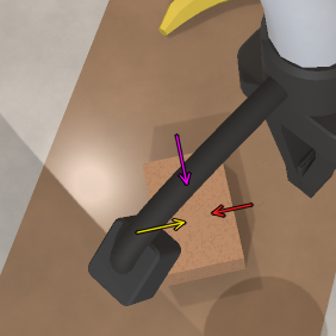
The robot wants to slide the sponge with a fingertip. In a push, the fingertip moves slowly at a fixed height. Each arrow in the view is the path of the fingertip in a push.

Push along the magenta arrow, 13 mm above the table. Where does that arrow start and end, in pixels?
From [176, 135] to [186, 183]

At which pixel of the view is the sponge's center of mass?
[194, 215]

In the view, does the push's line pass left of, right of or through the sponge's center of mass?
Through it

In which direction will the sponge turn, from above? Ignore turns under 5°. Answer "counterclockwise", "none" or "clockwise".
none
